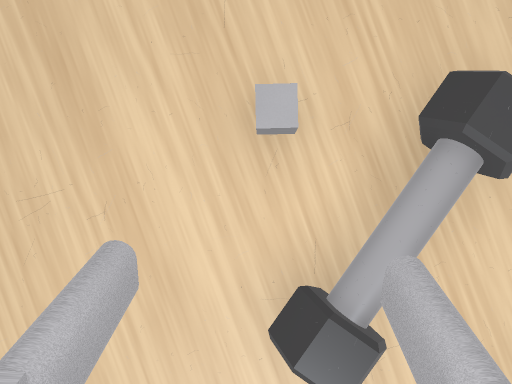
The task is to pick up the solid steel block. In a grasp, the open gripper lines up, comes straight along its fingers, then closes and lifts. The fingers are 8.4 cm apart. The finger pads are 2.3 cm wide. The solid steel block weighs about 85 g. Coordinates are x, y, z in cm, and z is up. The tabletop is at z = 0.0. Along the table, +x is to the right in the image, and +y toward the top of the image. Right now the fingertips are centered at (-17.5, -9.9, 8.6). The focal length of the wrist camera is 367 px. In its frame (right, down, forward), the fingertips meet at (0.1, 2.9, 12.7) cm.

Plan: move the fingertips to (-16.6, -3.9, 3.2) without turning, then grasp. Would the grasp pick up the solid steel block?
No
